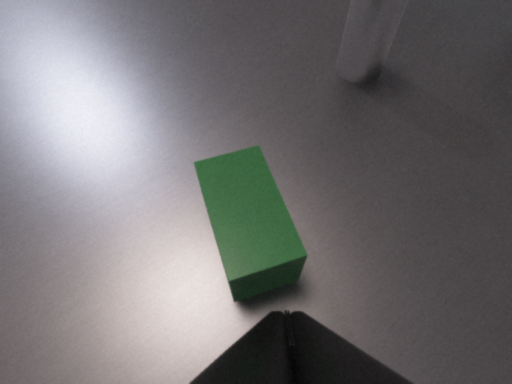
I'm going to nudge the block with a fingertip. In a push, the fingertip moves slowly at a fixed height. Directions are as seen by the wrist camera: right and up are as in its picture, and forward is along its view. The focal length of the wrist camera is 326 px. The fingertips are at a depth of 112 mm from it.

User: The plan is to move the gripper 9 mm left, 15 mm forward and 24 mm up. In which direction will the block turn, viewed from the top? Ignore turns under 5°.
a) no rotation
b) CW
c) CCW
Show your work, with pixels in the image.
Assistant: The push goes from (286, 331) to (258, 254).
In the image, it goes mostly up.
The center of mass is at (246, 221).
The push's line passes through the center of mass.
Pushing up, through the center of mass, slides it with almost no turn.
Answer: a

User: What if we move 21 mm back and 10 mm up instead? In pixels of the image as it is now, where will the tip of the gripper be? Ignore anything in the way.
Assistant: (293, 326)

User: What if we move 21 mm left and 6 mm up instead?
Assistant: (224, 313)
